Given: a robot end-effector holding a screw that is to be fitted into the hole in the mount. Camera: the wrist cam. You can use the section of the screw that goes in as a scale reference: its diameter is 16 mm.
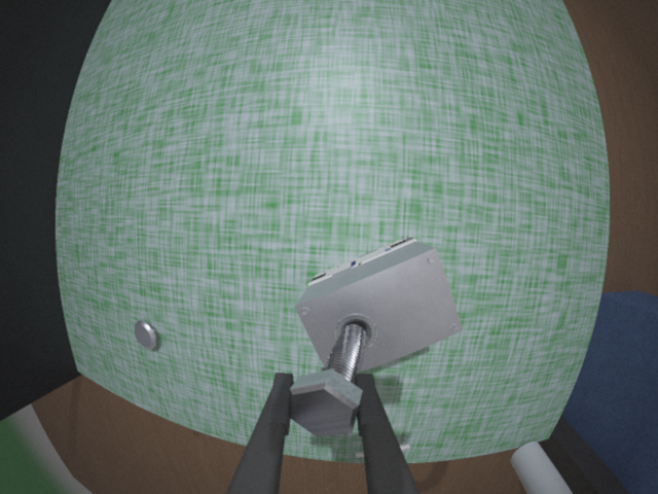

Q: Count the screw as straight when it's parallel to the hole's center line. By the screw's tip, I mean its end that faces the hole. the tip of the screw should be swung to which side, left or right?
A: left

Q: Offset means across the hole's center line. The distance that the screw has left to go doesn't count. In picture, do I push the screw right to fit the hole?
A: Yes

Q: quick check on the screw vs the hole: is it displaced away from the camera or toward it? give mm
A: toward the camera, 3.2 mm

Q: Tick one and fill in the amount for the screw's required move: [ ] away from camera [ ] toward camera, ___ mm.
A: Away from camera, 3.2 mm
